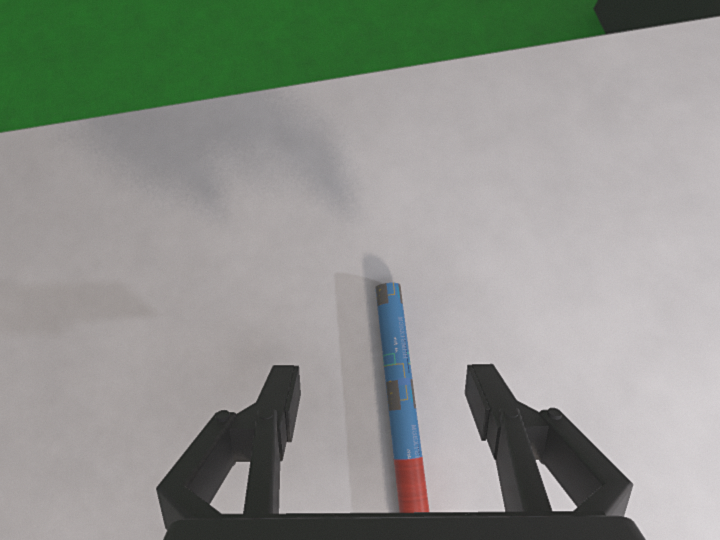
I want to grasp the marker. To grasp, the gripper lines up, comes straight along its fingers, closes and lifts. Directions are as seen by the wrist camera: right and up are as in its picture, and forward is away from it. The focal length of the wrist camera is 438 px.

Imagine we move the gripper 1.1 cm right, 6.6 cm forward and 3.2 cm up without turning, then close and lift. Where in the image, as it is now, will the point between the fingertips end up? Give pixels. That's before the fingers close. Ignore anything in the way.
(396, 294)

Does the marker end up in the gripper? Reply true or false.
false

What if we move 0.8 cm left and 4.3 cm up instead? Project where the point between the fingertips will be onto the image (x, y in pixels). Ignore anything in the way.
(364, 277)
